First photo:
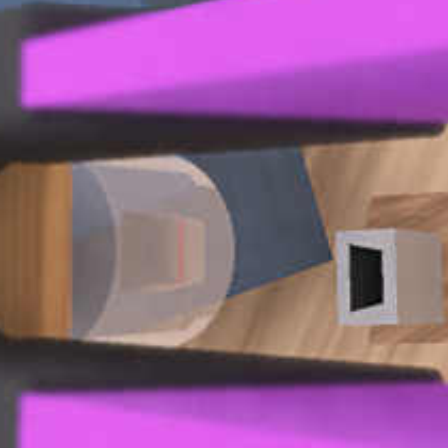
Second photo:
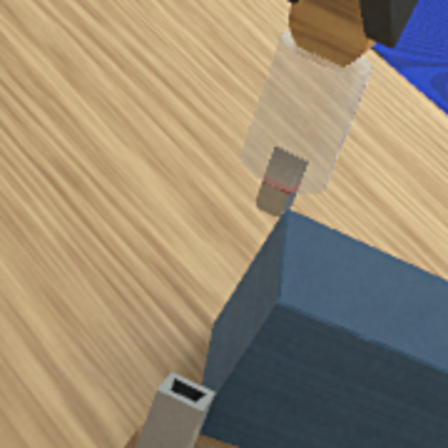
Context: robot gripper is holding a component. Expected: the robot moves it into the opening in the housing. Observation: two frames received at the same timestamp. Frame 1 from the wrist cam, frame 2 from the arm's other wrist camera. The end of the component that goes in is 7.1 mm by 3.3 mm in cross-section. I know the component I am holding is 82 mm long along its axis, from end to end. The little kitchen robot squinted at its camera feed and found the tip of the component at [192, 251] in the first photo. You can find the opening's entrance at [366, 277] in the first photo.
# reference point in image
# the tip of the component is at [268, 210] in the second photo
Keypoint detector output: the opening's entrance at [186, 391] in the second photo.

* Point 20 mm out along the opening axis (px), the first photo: [303, 274]
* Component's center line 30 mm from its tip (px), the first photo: [51, 251]
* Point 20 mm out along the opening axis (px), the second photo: [215, 318]
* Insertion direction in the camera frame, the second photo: [-0.39, 0.85, 0.36]
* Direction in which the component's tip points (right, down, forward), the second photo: [-0.37, 0.85, 0.38]
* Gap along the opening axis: 47.4 mm
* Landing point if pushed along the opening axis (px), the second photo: [195, 392]
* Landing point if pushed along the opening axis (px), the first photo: [359, 261]
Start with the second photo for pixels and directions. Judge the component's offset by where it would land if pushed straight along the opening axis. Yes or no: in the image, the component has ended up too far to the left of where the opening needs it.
No
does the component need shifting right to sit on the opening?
no
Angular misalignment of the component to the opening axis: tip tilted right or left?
Right
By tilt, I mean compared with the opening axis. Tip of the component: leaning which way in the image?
Right
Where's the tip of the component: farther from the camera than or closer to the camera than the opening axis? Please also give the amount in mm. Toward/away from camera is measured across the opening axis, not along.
Farther, 0.4 mm
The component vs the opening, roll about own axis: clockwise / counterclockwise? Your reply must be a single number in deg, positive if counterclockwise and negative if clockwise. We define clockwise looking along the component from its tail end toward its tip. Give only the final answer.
-3
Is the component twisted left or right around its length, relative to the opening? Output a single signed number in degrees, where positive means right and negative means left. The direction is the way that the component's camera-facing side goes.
-3
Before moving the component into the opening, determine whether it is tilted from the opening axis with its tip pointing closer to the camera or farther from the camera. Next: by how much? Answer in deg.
Farther, 1°
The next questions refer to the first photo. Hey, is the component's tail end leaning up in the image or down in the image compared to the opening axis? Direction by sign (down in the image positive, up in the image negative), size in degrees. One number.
1
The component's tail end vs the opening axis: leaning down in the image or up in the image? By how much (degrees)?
Down, 1°
